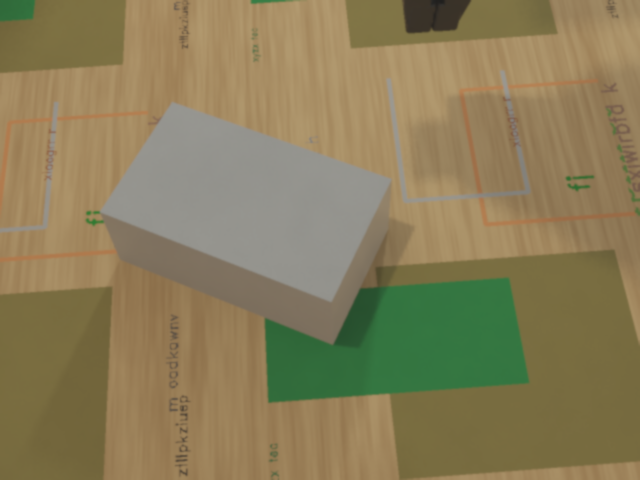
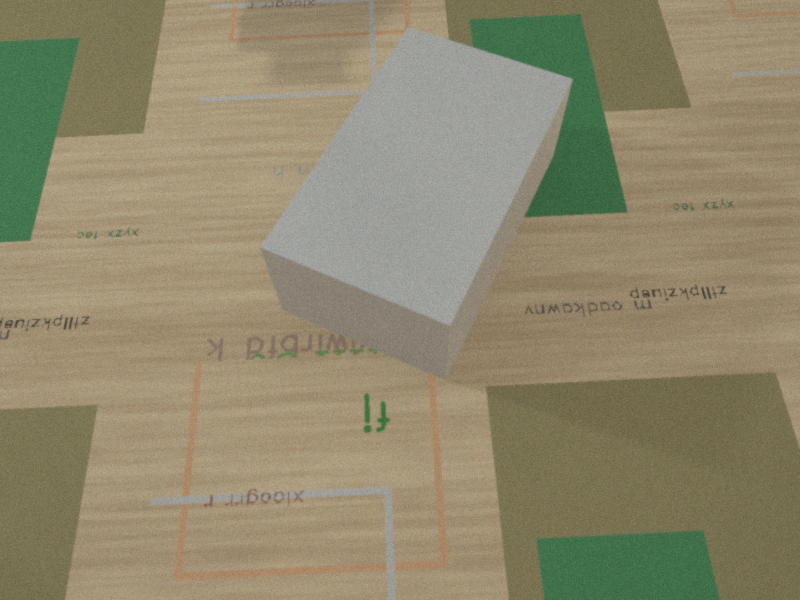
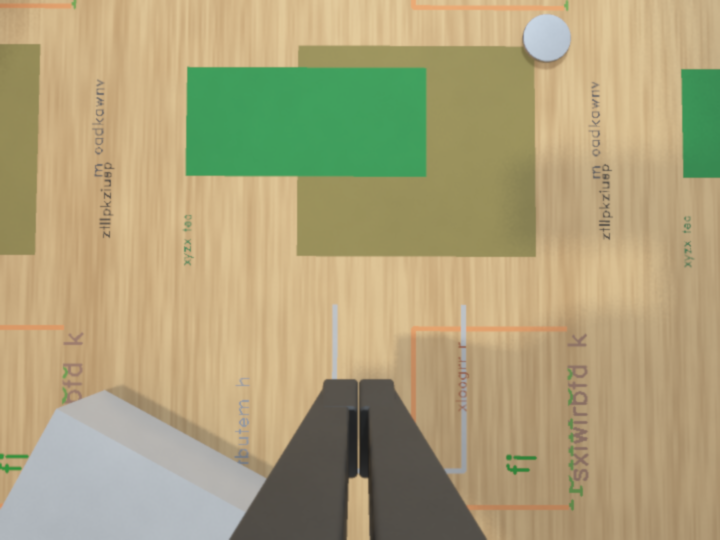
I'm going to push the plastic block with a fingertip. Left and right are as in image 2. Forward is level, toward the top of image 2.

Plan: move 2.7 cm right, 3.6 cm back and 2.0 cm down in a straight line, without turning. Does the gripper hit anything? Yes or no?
No
